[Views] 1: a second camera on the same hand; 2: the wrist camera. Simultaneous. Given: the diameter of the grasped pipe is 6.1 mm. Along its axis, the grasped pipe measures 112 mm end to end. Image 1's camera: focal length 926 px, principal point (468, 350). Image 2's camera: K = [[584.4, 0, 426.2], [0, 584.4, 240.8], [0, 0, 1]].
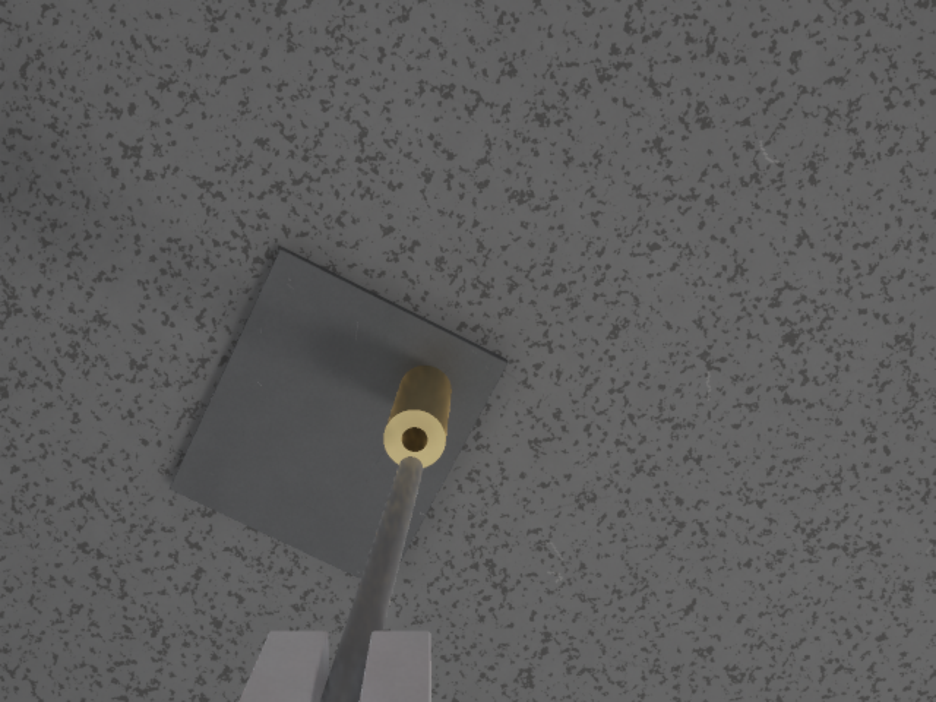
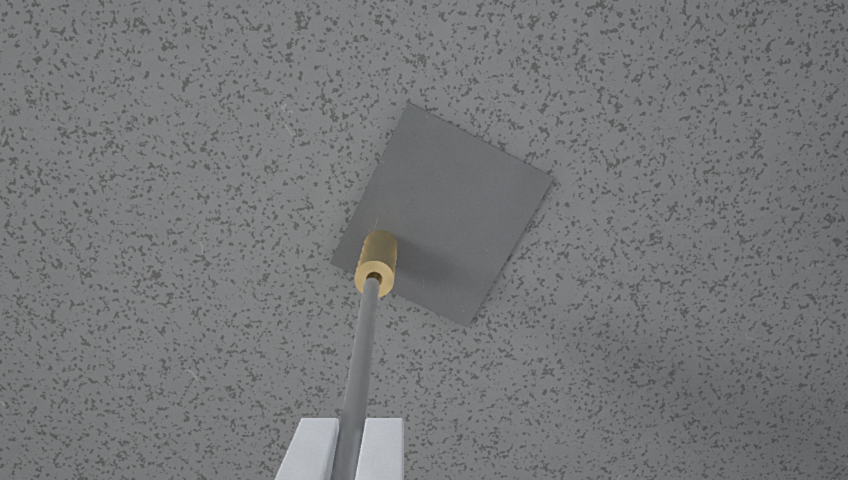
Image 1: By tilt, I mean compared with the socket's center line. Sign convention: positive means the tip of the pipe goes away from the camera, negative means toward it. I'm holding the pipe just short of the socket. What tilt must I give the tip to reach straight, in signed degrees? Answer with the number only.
-2
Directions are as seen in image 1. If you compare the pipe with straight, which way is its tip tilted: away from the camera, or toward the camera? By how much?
Away from the camera, 2 degrees
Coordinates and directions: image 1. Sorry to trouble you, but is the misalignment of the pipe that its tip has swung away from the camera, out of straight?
Yes
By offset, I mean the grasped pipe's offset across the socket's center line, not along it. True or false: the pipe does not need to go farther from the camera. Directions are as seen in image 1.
True
